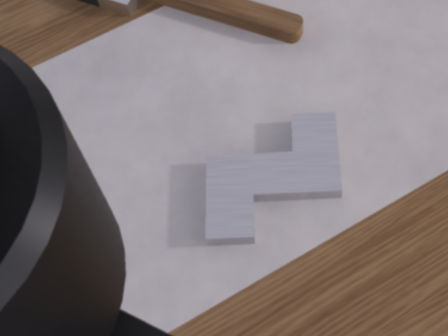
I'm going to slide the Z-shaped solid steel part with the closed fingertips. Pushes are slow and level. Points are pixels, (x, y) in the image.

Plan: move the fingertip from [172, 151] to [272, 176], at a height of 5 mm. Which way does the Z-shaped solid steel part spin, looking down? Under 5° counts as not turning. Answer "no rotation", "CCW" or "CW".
no rotation

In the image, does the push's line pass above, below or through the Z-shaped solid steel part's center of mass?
Through it

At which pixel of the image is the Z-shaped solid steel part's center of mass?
[273, 176]

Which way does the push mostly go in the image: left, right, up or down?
right
